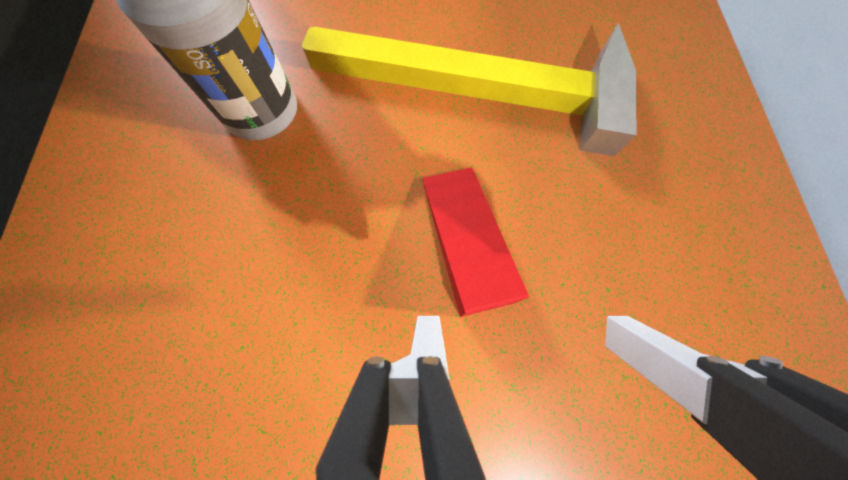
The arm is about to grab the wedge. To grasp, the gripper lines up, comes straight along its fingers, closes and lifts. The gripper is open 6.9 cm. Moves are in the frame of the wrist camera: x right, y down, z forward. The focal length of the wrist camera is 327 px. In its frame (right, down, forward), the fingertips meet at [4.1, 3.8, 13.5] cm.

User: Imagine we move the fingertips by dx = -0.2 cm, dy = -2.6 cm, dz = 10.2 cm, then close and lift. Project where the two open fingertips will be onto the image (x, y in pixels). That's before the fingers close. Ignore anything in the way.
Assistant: [429, 256] and [524, 256]

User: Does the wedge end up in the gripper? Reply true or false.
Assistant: true
